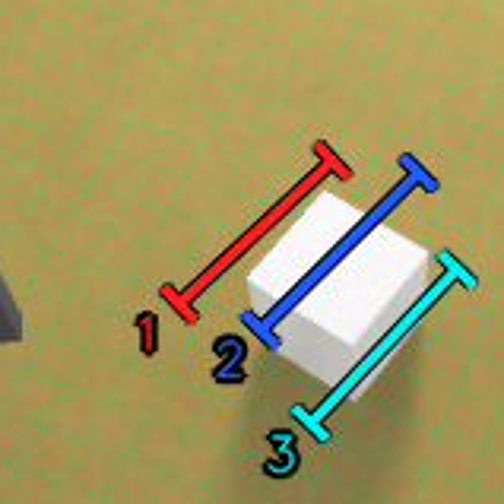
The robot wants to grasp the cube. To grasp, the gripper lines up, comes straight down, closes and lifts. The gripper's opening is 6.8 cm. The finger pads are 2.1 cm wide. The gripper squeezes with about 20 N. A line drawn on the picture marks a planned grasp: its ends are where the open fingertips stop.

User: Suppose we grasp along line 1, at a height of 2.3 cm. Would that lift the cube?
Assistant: No
